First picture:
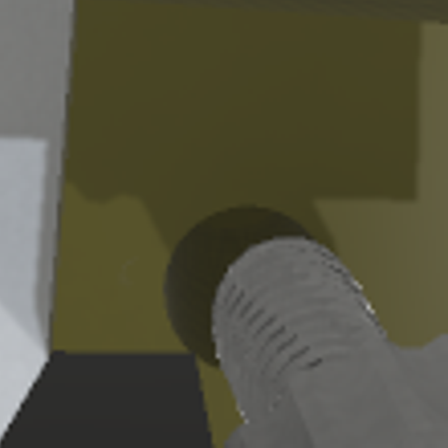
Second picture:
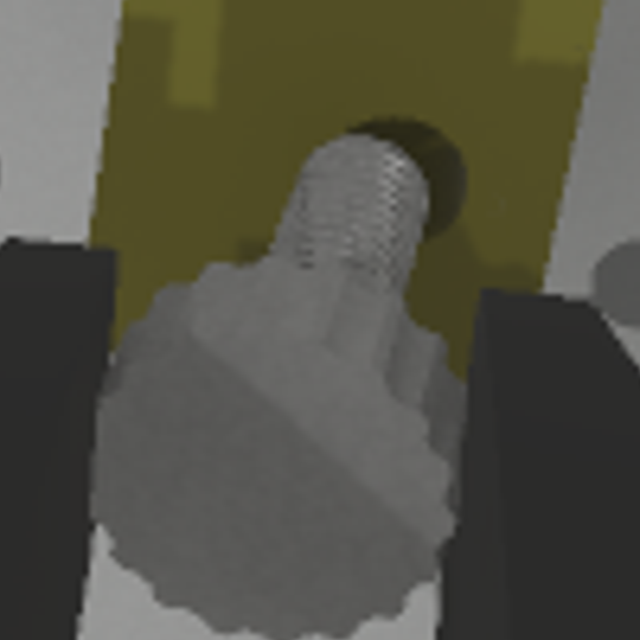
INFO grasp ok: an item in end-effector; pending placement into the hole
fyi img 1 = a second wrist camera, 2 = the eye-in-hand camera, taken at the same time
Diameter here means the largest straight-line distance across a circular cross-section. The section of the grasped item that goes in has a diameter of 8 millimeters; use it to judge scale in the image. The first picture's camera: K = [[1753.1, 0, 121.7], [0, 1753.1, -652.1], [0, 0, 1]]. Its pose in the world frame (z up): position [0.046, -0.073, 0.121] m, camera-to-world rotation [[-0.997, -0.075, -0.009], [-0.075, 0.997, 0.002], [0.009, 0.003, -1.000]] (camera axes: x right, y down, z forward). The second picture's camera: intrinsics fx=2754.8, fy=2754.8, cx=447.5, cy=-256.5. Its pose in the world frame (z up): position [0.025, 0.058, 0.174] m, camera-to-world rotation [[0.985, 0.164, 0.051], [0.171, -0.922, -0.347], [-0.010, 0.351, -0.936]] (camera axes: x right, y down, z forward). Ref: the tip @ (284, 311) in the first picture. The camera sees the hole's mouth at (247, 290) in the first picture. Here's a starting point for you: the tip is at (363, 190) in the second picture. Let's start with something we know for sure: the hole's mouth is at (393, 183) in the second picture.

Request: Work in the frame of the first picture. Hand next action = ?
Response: Tilt the item's tail end 8 deg to the left, pivoting on its tip. Shift the item 1.7 mm to the left and 0.5 mm toward the viewer. Then guide it straight in.
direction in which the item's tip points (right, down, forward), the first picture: [-0.14, 0.05, 0.99]
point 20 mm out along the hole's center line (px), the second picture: (383, 372)
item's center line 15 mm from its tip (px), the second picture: (315, 337)
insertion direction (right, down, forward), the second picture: [0.01, -0.35, 0.94]
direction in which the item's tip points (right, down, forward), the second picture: [0.15, -0.38, 0.91]
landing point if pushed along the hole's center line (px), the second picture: (364, 176)
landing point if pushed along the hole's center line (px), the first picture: (281, 294)
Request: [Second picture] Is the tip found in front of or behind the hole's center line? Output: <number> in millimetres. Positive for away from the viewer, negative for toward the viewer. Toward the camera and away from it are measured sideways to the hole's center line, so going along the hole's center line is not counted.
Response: -0.3
